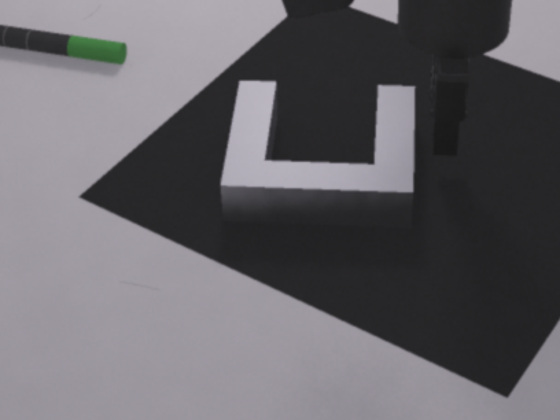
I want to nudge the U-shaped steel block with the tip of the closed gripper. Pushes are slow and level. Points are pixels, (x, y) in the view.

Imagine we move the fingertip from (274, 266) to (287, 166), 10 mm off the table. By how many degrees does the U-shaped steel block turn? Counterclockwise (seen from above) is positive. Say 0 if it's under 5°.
-18
